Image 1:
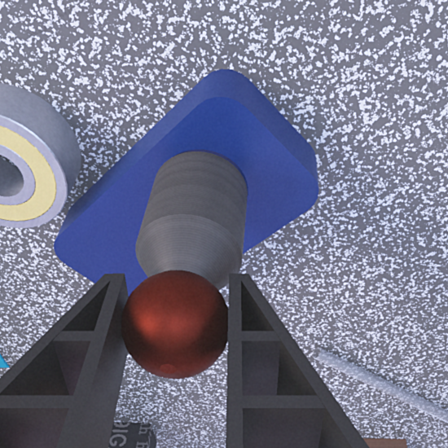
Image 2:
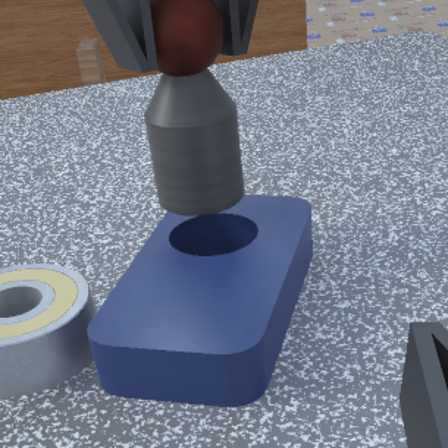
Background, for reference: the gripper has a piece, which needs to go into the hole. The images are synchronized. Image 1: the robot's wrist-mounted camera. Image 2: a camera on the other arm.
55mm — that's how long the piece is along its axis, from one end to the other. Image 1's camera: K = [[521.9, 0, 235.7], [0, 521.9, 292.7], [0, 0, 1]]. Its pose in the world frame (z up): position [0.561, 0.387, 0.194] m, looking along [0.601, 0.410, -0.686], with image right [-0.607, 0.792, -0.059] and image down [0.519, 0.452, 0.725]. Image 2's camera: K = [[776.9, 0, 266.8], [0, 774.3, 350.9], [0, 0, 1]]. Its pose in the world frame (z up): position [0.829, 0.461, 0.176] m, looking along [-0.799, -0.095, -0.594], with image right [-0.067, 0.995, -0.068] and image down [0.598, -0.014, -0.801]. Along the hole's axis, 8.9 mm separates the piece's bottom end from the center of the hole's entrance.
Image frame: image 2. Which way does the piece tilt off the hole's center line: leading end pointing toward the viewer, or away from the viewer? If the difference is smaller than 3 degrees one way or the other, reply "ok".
ok
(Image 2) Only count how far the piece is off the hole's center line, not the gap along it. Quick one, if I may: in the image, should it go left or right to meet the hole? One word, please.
right
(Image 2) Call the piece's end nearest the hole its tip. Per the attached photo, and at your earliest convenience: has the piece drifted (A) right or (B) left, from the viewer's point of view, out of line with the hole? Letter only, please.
B
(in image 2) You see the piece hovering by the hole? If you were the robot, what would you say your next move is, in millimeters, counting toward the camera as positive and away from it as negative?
+5.4 mm
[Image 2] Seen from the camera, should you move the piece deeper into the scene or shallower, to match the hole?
Shallower
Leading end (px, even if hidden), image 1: [200, 191]
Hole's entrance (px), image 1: [202, 189]
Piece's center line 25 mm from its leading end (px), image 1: [188, 258]
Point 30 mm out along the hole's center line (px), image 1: [189, 264]
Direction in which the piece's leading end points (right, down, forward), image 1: [0.06, -0.73, 0.68]
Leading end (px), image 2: [201, 196]
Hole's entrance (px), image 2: [213, 233]
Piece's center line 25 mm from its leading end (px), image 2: [190, 108]
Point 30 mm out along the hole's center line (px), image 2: [200, 129]
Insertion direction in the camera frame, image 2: [0.07, 0.80, 0.59]
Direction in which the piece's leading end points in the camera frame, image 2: [0.07, 0.80, 0.60]
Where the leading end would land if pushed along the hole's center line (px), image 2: [205, 225]
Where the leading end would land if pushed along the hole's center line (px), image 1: [204, 171]
